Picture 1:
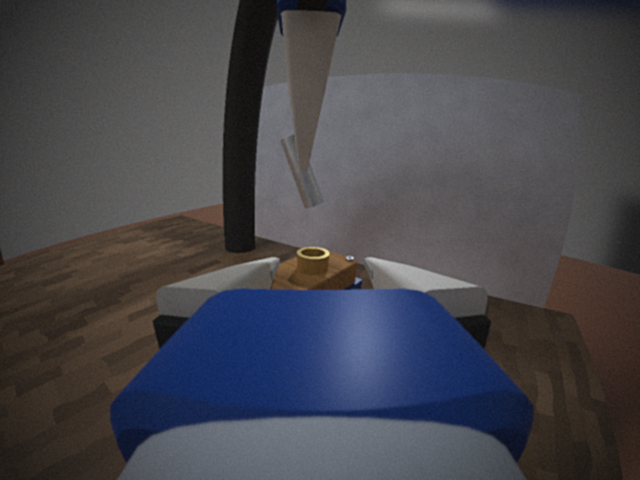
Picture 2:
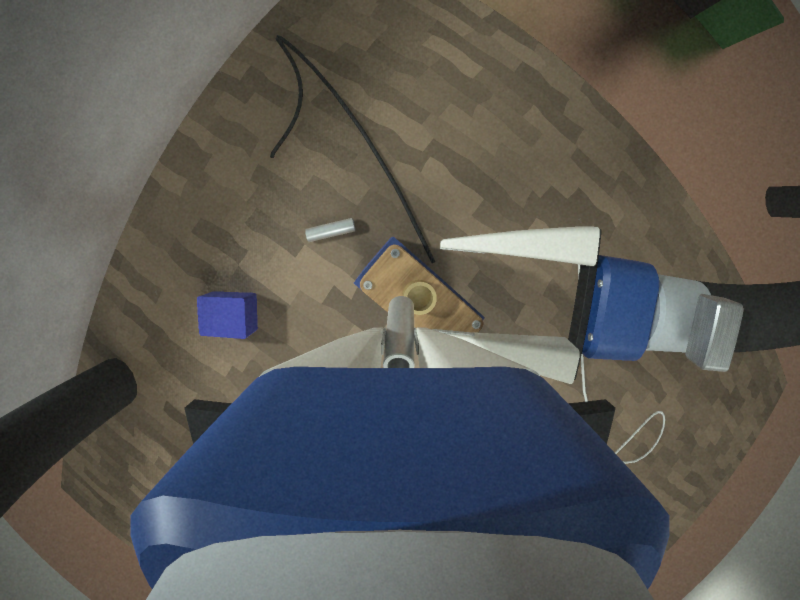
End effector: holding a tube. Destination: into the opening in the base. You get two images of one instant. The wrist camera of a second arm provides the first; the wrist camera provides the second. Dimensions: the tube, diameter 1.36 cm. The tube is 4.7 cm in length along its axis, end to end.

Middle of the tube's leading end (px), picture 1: [314, 204]
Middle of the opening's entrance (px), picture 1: [313, 252]
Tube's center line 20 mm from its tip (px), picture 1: [304, 176]
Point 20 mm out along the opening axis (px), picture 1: [314, 222]
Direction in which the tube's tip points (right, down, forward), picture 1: [0.33, 0.91, 0.25]
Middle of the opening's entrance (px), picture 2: [420, 298]
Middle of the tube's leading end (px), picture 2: [401, 306]
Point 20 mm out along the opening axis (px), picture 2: [423, 304]
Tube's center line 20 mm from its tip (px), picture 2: [400, 328]
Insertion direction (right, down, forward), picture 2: [-0.04, -0.17, 0.98]
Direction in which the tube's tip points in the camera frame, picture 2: [0.03, -0.52, 0.85]
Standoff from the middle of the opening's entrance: 28 mm
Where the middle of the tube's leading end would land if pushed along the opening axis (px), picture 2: [399, 298]
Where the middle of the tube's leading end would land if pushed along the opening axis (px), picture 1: [312, 245]

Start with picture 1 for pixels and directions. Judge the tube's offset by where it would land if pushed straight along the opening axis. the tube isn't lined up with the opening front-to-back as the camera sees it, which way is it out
back, away from the camera

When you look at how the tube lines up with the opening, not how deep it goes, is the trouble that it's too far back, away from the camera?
Yes

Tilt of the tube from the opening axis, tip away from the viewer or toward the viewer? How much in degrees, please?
3 deg toward

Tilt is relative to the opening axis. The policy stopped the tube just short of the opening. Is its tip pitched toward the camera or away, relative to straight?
Its tip is pitched toward the camera.

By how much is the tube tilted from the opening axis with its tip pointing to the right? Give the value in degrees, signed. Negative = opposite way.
22

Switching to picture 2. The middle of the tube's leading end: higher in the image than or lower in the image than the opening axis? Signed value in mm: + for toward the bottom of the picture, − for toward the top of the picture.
0
